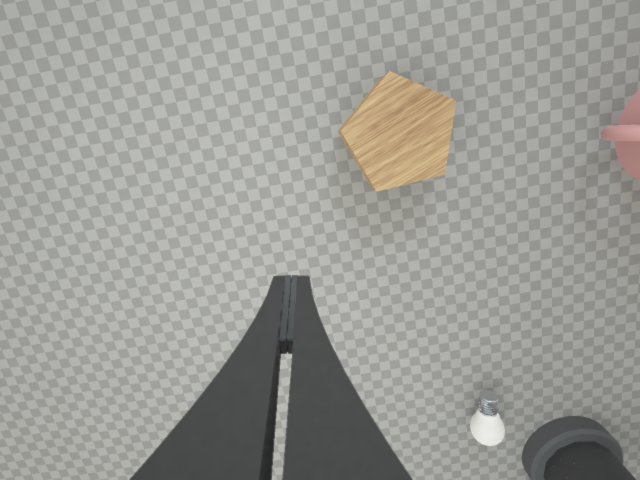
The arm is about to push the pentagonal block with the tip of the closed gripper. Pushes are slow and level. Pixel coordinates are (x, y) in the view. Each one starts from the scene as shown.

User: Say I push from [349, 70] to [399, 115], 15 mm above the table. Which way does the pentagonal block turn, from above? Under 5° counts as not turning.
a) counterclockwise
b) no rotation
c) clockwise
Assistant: c

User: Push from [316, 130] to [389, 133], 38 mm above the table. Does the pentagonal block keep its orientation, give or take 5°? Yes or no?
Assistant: Yes

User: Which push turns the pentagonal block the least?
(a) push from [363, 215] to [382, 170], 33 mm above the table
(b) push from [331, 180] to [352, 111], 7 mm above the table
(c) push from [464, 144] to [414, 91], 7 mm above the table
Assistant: (a)
